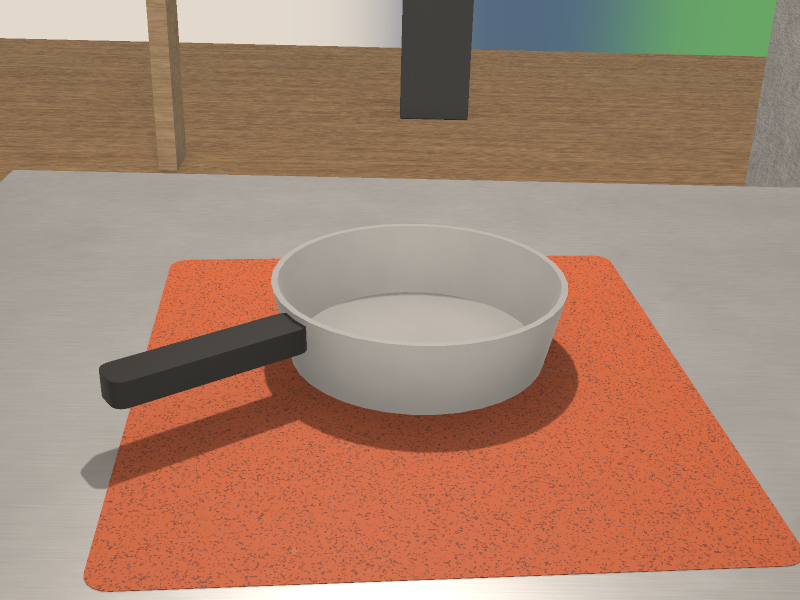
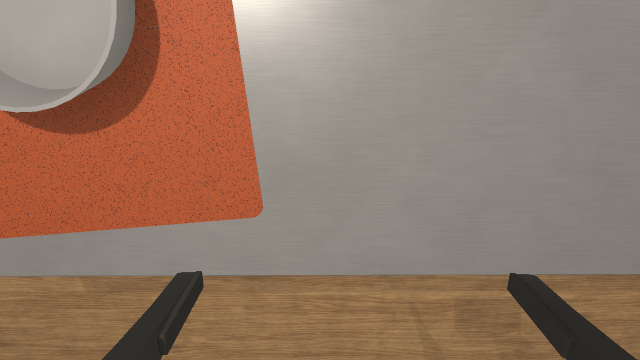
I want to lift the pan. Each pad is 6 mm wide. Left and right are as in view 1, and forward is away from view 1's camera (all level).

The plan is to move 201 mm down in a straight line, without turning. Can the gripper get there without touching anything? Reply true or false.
true
